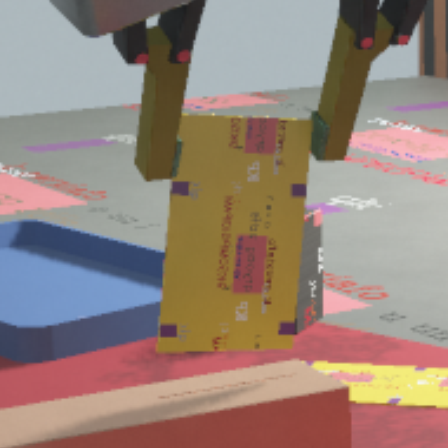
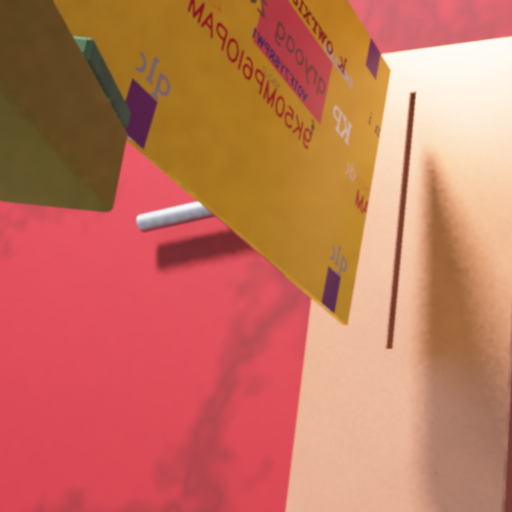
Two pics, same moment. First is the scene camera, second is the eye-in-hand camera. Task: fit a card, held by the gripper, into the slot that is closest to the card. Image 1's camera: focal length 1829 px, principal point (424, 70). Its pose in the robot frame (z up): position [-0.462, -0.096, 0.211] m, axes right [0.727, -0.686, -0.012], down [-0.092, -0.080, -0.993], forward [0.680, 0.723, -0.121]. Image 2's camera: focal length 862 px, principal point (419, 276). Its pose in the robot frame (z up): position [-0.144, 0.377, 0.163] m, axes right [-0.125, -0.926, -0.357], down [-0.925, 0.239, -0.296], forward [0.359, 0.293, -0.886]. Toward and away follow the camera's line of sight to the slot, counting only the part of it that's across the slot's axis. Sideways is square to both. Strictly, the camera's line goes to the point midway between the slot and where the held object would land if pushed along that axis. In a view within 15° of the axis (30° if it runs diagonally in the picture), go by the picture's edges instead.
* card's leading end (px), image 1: (226, 350)
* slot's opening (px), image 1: (228, 385)
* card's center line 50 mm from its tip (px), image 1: (237, 214)
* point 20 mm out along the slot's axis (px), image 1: (226, 332)
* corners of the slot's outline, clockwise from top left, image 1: (160, 397), (291, 374), (292, 375), (162, 397)
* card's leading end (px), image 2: (369, 190)
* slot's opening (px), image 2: (401, 214)
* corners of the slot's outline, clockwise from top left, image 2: (409, 97), (415, 96), (392, 343), (386, 343)
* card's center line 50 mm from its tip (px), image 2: (222, 8)
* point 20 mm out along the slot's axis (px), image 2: (359, 174)
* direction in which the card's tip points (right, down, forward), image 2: [0.35, 0.41, 0.84]
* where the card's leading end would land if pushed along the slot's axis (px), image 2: (395, 215)
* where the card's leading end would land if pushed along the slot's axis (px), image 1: (226, 385)
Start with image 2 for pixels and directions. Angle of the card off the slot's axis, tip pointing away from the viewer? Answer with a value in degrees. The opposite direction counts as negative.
-5.2
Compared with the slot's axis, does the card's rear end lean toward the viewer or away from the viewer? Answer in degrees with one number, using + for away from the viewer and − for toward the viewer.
5.2
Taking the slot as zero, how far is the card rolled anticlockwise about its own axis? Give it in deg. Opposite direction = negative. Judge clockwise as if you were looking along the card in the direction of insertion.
0.0
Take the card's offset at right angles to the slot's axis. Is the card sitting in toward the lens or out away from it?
out
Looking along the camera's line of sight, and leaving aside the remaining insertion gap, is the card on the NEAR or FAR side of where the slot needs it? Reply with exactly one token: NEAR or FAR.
FAR
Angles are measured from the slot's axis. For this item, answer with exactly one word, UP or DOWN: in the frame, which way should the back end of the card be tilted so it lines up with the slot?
DOWN
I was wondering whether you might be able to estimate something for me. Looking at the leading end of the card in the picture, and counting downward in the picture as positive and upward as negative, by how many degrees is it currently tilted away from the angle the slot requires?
+5.0°
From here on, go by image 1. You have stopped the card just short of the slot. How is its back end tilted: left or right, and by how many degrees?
Right, 6.3°
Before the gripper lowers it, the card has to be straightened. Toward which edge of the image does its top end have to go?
Left
